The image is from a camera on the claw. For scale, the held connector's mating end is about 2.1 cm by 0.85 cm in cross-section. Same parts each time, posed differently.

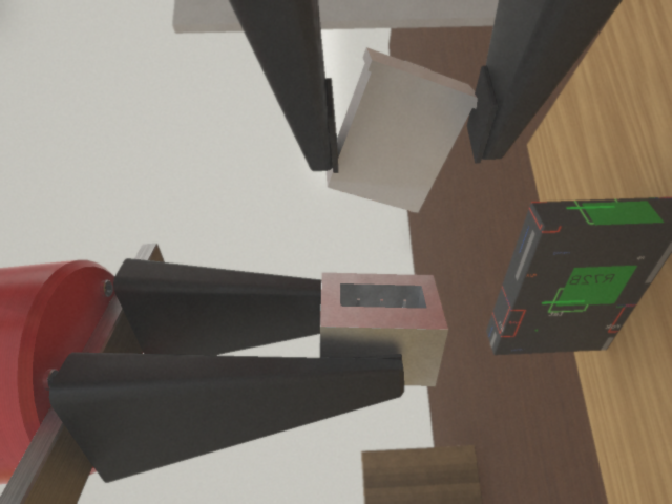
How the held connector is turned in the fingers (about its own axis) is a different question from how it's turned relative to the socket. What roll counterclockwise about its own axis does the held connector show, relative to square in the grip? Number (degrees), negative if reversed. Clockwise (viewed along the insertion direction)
3
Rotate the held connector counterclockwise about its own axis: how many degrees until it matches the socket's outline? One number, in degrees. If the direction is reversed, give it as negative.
-3
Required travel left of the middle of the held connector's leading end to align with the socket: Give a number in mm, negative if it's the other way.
-5
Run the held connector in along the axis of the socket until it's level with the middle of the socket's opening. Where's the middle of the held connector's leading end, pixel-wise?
(361, 295)

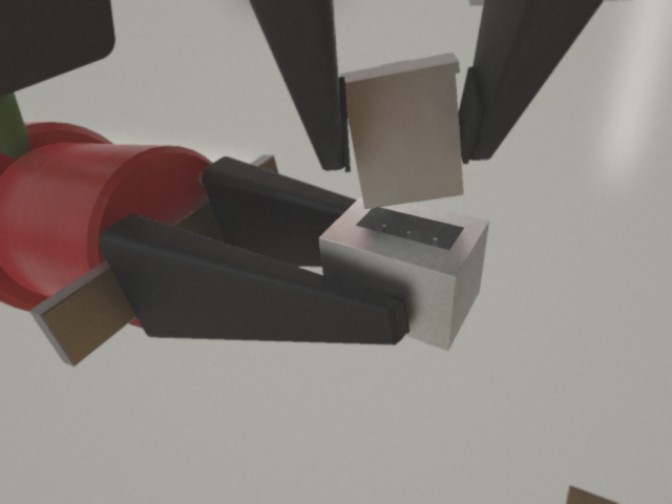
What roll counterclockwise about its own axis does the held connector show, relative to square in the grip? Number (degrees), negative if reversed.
-4
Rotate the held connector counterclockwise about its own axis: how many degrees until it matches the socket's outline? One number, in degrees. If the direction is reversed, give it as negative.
-27
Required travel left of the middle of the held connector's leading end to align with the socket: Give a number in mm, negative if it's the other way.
1
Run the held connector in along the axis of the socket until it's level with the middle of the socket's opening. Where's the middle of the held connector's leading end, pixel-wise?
(411, 212)

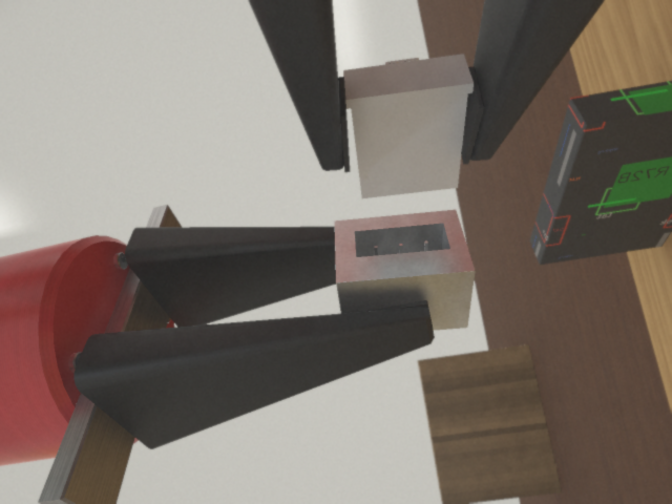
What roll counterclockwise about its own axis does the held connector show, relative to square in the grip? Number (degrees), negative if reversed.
1
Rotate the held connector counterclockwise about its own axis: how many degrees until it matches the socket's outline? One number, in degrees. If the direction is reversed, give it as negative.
0
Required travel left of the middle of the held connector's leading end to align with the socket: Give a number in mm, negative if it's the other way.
2
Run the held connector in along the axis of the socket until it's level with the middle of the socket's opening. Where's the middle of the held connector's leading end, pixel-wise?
(407, 223)

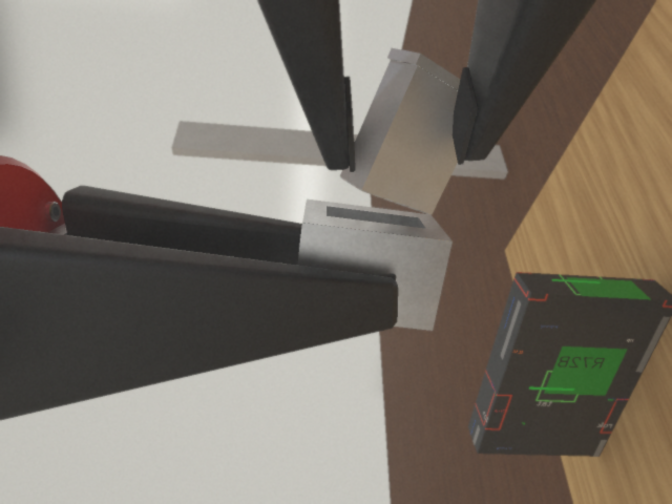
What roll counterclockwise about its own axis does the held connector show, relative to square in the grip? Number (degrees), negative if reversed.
34
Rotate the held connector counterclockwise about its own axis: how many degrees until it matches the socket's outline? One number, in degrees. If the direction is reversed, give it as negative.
-31
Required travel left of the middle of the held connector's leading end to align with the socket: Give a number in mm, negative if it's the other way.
2
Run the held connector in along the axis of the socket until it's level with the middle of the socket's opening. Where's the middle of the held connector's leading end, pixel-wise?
(382, 220)

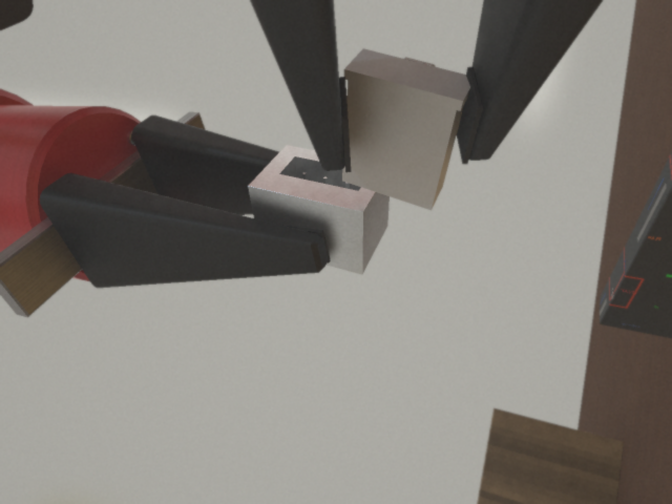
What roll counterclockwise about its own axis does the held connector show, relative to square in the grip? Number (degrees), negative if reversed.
-26
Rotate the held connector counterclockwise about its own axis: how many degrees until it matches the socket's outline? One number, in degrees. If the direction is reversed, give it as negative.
3
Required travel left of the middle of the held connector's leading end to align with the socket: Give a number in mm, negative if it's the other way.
16
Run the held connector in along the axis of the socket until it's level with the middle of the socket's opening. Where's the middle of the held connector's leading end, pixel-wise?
(391, 204)

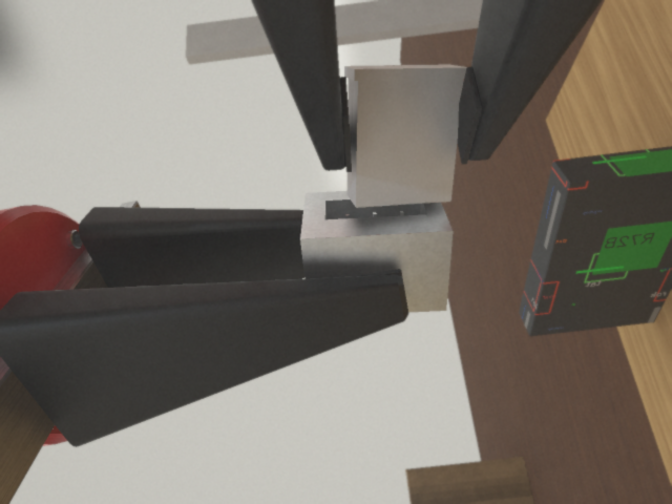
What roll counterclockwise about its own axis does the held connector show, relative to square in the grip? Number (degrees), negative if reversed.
12
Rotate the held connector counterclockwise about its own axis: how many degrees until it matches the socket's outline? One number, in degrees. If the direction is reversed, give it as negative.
-11
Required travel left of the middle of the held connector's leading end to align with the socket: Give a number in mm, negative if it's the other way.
5
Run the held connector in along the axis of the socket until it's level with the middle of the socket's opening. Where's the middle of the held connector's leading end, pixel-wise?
(397, 205)

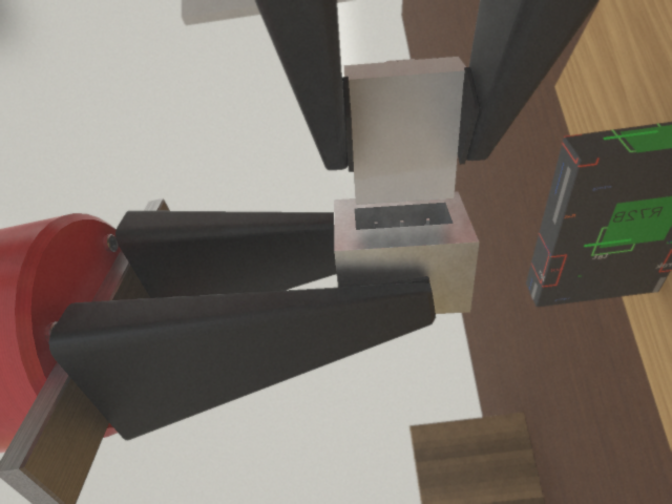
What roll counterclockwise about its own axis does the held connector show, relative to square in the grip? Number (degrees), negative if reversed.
0
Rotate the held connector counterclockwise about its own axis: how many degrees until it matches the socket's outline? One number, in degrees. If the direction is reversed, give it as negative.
0
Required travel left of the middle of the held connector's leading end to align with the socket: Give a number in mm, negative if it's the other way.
0
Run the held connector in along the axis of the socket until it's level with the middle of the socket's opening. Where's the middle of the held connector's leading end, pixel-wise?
(402, 215)

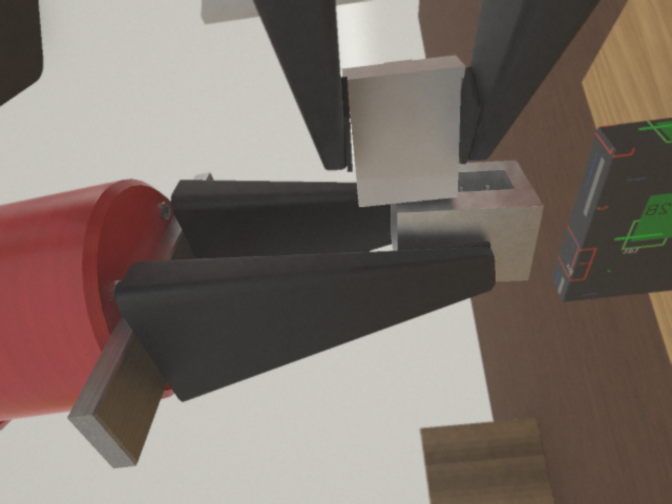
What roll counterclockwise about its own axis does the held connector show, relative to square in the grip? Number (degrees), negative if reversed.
0
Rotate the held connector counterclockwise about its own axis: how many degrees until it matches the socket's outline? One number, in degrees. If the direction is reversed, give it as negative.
-2
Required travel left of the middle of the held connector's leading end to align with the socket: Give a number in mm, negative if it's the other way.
-12
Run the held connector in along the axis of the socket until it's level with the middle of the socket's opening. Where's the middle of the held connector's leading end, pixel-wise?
(405, 196)
